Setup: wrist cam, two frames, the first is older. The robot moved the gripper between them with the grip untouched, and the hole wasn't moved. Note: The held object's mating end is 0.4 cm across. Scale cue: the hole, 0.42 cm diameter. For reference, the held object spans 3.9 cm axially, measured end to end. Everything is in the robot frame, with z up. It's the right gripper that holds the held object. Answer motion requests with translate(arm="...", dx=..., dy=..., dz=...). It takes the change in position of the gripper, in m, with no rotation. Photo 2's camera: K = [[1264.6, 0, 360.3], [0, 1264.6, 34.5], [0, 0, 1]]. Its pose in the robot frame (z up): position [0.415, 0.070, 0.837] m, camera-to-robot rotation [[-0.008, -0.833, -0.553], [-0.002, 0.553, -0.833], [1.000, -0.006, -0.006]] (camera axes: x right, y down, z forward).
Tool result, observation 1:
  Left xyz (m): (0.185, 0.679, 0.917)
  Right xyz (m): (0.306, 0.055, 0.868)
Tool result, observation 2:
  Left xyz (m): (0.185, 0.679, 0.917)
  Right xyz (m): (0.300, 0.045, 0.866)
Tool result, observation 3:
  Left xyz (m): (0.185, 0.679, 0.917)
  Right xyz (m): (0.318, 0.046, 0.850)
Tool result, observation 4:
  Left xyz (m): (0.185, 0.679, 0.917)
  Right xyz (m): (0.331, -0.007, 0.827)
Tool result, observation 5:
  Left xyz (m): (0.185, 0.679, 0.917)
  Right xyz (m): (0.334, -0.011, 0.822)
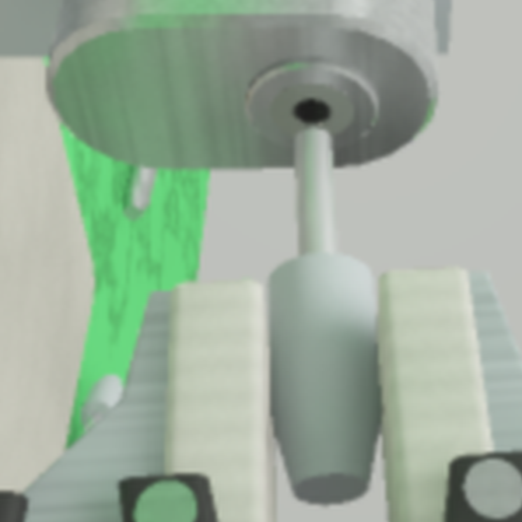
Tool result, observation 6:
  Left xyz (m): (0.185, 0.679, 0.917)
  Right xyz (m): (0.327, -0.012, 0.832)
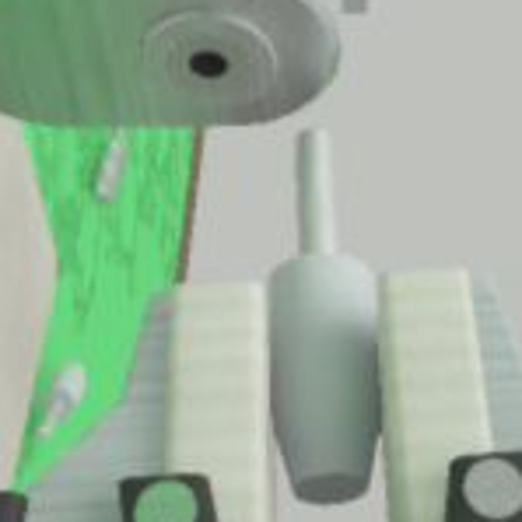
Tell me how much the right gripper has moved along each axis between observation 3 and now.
(0.009, -0.058, -0.018)
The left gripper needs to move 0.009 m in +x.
translate(arm="left", dx=0.009, dy=0.000, dz=0.000)
